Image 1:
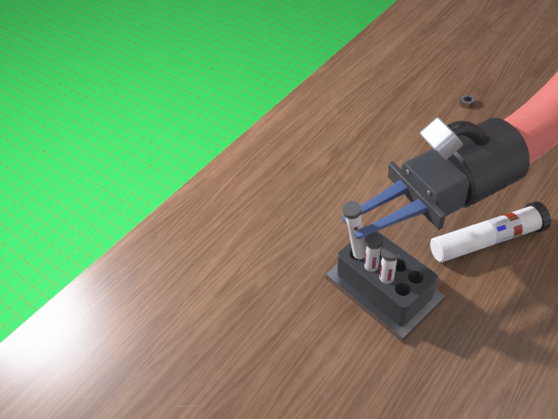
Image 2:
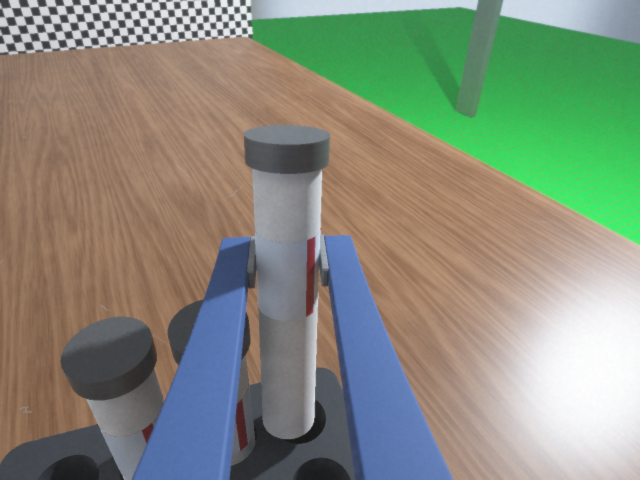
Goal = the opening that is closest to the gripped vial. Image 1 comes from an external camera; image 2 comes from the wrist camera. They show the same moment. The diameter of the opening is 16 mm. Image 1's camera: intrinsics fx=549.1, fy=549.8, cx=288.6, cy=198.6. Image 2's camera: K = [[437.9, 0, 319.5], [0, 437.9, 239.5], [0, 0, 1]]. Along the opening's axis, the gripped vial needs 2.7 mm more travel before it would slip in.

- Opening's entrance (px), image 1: (356, 253)
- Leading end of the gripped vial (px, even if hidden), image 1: (360, 253)
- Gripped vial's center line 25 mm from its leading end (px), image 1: (357, 240)
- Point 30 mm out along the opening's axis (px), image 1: (358, 236)
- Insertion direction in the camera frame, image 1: [0.05, 0.67, 0.74]
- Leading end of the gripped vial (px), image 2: (288, 419)
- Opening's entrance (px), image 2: (299, 418)
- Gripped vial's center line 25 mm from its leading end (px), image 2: (288, 351)
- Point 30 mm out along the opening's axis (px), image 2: (299, 350)
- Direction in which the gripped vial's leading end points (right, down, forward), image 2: [-0.03, 0.90, 0.44]
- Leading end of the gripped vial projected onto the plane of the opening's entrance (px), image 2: (288, 425)
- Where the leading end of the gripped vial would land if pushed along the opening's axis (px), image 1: (360, 255)

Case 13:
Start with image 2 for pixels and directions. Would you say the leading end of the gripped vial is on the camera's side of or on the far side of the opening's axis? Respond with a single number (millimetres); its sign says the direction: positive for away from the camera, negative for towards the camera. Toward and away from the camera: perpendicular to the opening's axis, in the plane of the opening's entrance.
-2

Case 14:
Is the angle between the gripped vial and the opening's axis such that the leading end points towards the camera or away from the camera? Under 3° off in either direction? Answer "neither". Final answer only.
Towards

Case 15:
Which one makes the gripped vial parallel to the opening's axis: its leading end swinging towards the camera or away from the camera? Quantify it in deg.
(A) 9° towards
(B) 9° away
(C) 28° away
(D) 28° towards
B

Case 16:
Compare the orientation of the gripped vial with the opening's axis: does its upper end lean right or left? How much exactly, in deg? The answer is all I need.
1° right

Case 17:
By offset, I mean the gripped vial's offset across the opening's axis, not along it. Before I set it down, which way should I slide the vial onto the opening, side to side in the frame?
Right

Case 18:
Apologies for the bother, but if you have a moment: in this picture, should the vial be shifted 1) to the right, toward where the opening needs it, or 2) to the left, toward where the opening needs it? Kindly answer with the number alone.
1

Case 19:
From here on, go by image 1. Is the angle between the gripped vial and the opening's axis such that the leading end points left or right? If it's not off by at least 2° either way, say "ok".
Right

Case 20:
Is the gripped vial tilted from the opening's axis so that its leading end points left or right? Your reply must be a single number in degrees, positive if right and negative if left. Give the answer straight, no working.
+8

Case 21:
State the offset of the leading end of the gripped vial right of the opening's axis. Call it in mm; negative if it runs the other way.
+4

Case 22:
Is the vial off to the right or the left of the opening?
It's off to the right.
